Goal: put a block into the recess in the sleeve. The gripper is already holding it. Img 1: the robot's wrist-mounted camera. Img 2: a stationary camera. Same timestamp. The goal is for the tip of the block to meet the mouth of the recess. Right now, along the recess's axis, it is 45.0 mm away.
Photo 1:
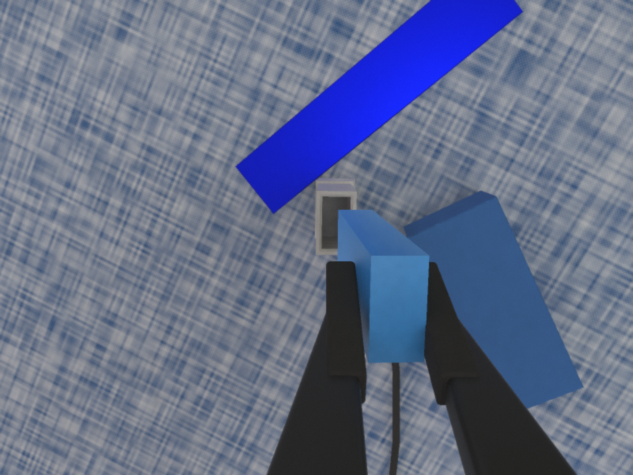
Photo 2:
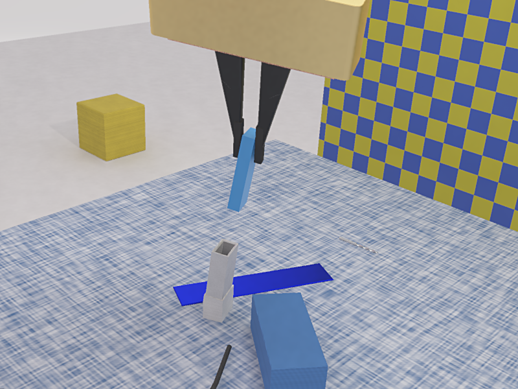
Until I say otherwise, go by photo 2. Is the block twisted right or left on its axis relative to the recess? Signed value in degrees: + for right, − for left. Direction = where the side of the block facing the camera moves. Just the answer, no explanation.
1
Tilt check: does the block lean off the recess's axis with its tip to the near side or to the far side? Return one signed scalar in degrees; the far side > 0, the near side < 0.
1
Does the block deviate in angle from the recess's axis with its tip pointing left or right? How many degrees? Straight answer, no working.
left, 3 degrees
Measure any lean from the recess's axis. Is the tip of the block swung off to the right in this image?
No.
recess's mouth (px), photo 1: (336, 223)
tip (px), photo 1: (354, 242)
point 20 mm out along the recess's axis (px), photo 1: (337, 231)
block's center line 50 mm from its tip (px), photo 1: (380, 283)
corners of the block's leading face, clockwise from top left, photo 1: (338, 209), (372, 209), (370, 273), (337, 273)
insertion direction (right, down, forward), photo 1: [0.01, -0.17, 0.99]
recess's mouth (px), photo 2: (225, 247)
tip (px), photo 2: (237, 205)
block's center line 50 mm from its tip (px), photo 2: (248, 154)
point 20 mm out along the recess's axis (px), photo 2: (228, 228)
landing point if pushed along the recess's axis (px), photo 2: (230, 248)
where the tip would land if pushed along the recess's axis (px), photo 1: (348, 222)
